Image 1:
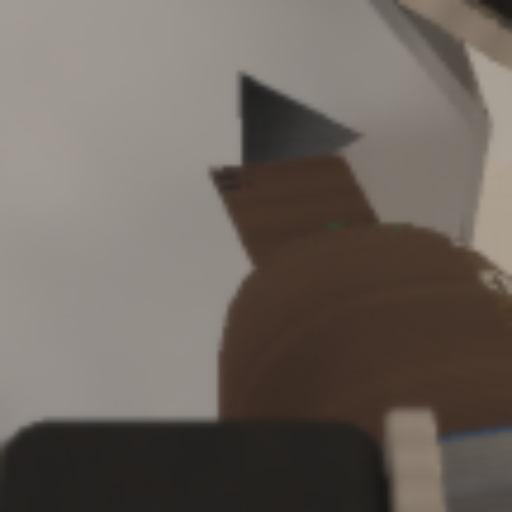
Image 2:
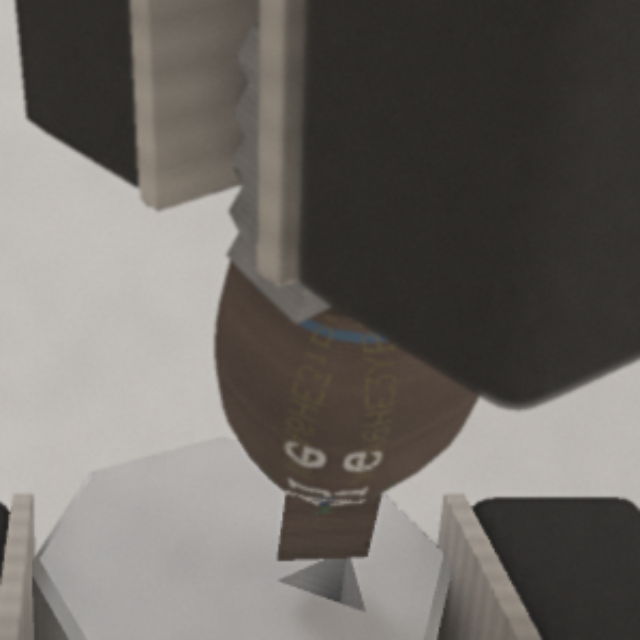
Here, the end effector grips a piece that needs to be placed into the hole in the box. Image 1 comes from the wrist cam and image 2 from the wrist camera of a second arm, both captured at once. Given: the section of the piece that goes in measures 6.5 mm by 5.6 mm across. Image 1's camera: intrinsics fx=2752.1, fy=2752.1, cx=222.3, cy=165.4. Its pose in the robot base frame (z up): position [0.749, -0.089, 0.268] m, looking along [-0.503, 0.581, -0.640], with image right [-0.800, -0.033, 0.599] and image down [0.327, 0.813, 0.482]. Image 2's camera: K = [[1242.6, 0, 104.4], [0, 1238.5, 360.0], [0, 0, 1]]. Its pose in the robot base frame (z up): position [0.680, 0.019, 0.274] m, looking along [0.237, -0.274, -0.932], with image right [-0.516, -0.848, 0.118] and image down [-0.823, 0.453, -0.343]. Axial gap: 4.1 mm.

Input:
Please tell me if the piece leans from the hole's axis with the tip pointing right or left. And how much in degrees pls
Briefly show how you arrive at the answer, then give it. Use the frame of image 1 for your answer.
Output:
Tip at (273, 193)
10 mm back along its center line: (331, 310)
If it were straight, that would be at (285, 281)
The difference has a component of 41.6 px right
At about 22.79 px/mm, that's 41.6 / 22.79 = 1.8 mm
Its rear end leans asin(1.8 / 10) = 10° that way, so its tip points left
Final answer: left, 10°
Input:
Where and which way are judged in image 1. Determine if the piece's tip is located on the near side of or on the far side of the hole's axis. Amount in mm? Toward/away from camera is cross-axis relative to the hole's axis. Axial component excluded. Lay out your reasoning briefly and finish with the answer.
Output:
Image 1: tip at (273, 193), hole at (282, 138)
Image 2: tip at (317, 538), hole at (330, 579)
Let g be the gap along the axis, d the offset away from image 1's camera, and s the offset to the right in image 1
s ≈ -0.8 mm
In image 1 it looks 2.5 mm out along the axis: 0.37 g + 0.93 d + 0.01 s = 2.5
In image 2 it looks 2.8 mm out along the axis: 0.74 g - 0.53 d - 0.41 s = 2.8
Solving: g = 4.1 mm, d = 1.1 mm
Final answer: far side, 1.1 mm
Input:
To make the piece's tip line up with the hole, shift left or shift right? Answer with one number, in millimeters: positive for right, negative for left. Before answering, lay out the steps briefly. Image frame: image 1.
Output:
Tip at (273, 193), hole at (282, 138)
Gap along the axis ≈ 4.1 mm
Pushed straight in, it lands at (269, 160)
Its miss has a component of 16.1 px left
Scale that way ≈ 20.67 px/mm
Offset = 16.1 / 20.67 = 0.8 mm
Final answer: 0.8
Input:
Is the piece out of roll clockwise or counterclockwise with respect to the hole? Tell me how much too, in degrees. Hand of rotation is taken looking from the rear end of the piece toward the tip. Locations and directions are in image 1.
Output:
counterclockwise, 30°
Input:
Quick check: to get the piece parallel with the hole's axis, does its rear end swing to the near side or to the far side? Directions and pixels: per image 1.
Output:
near side
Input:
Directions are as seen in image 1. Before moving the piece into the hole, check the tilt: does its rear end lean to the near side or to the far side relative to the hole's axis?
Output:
far side
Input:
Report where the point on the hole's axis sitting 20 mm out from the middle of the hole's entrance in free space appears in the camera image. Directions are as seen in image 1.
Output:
(308, 314)
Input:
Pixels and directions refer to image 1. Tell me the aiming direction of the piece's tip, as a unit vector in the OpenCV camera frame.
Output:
[-0.24, -0.51, 0.83]
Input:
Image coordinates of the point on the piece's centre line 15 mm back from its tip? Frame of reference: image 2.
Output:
(341, 406)
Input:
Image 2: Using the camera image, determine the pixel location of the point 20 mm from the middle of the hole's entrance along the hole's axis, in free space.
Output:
(361, 353)
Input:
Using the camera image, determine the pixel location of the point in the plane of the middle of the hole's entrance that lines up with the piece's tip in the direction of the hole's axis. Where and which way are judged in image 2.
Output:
(312, 580)
